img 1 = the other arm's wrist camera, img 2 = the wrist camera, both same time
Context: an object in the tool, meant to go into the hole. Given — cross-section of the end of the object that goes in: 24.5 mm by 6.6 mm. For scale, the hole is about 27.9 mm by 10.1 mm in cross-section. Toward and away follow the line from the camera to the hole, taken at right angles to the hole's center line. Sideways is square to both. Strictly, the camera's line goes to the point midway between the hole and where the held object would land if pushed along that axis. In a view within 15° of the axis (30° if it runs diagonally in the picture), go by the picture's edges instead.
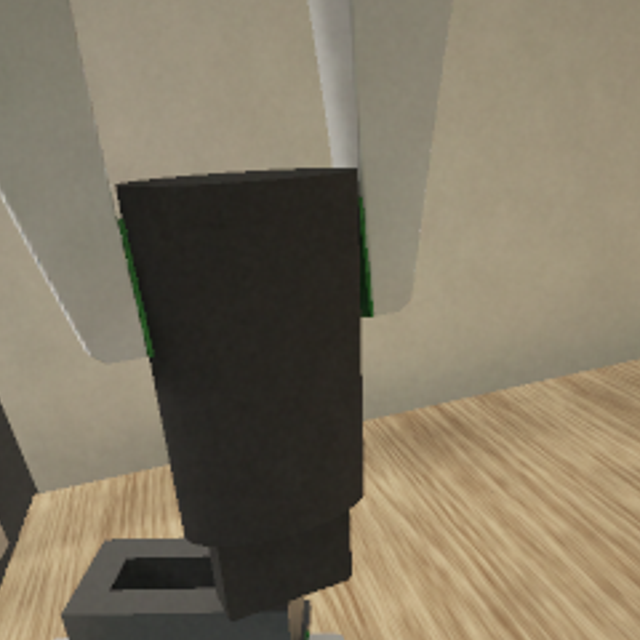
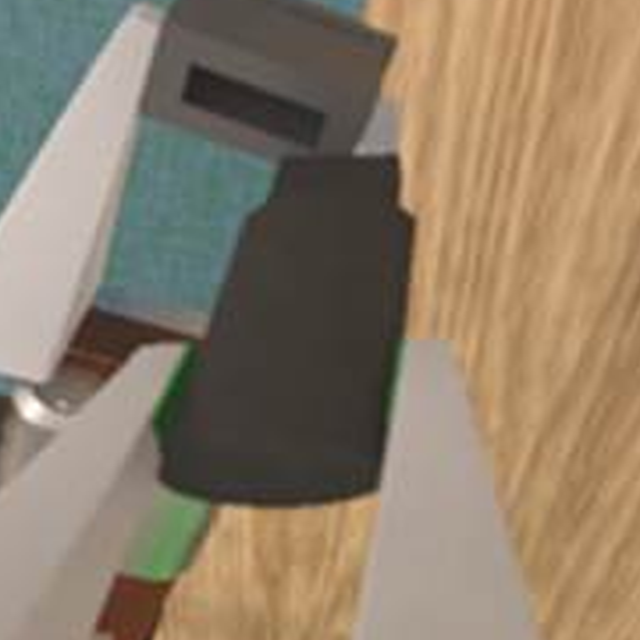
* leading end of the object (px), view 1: (286, 590)
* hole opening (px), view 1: (188, 572)
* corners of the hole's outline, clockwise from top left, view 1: (126, 558), (262, 555), (255, 587), (109, 590)
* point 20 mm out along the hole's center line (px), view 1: (171, 484)
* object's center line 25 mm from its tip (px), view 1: (274, 474)
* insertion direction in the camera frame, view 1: [0.03, 0.86, 0.50]
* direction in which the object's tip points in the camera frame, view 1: [0.03, 0.86, 0.50]
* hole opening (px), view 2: (256, 108)
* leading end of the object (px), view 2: (343, 166)
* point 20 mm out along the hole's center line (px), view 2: (231, 173)
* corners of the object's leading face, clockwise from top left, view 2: (283, 156), (397, 152), (401, 176), (289, 180)
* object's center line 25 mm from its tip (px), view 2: (324, 251)
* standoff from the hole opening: 0.2 mm
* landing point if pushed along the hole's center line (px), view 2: (343, 166)
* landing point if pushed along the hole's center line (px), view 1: (286, 591)

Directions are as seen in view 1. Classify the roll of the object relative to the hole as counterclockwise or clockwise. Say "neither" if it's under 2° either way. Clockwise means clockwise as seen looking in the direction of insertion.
counterclockwise

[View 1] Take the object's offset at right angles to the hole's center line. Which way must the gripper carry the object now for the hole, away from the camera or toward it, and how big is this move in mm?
Away from the camera, 11.0 mm.

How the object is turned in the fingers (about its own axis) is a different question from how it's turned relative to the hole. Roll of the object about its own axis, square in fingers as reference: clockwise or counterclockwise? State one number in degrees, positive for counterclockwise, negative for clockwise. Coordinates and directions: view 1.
0.0

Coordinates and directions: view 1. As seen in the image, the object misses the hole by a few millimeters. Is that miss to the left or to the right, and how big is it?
To the right, 17.8 mm

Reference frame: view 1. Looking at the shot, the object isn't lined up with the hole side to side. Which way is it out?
Right
